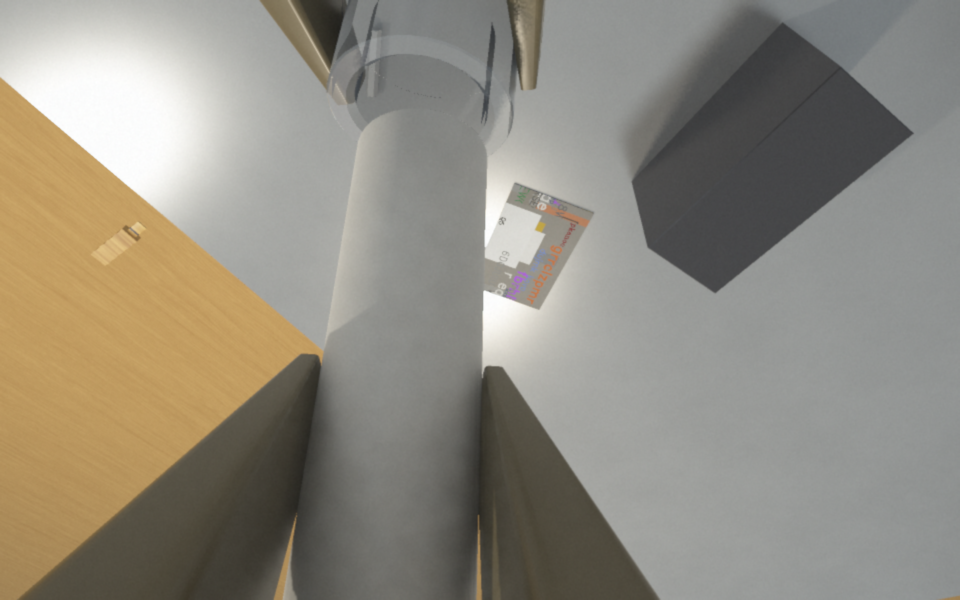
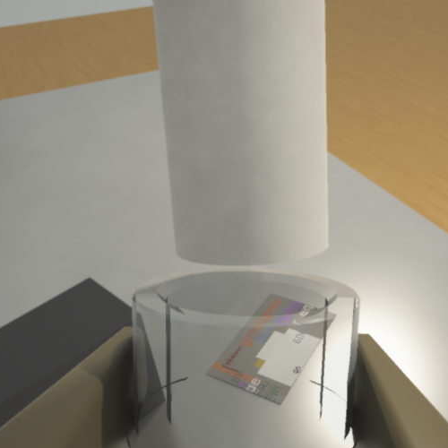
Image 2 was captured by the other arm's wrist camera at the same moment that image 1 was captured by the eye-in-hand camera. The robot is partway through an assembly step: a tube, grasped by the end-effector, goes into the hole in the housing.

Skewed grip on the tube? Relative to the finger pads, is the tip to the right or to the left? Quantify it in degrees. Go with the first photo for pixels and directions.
0°
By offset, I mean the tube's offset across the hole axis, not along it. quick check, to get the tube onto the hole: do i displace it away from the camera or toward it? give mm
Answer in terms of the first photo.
toward the camera, 6.3 mm
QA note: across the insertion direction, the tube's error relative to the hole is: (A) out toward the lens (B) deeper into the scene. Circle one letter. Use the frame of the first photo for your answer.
B
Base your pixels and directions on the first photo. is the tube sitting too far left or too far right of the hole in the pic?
too far right
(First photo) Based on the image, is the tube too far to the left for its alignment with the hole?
No
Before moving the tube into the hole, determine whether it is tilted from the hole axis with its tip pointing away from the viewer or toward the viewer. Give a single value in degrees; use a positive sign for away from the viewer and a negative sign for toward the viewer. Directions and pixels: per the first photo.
5
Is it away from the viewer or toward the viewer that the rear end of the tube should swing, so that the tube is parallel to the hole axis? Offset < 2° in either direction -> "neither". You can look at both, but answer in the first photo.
away
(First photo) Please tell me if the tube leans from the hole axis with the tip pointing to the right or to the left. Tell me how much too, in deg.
3° left
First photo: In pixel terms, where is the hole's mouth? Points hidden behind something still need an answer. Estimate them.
(420, 113)
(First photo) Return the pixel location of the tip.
(422, 157)
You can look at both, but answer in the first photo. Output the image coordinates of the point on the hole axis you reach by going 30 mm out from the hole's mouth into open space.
(402, 223)
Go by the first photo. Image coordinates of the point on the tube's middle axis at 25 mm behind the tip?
(414, 245)
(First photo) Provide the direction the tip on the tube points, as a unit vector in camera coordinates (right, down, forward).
[0.03, -0.88, 0.47]
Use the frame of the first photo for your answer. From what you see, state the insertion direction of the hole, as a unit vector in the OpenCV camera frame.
[0.09, -0.91, 0.41]
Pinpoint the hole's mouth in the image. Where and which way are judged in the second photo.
(248, 290)
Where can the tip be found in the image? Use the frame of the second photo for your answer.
(252, 246)
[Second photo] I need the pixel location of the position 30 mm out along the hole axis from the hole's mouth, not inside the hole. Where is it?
(252, 130)
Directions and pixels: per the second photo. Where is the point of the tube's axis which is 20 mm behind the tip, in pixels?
(247, 146)
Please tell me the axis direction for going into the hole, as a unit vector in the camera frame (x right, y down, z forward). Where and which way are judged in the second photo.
[-0.04, 0.98, 0.20]
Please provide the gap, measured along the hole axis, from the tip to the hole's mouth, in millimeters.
7.4
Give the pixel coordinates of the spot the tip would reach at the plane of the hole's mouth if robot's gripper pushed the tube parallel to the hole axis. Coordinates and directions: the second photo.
(251, 282)
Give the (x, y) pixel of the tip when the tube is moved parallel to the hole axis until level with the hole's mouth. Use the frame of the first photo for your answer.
(426, 132)
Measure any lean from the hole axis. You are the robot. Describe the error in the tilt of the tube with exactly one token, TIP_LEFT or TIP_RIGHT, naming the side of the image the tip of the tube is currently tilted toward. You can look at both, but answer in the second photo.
TIP_RIGHT
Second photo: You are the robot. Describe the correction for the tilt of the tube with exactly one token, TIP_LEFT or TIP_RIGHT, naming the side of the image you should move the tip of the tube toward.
TIP_LEFT
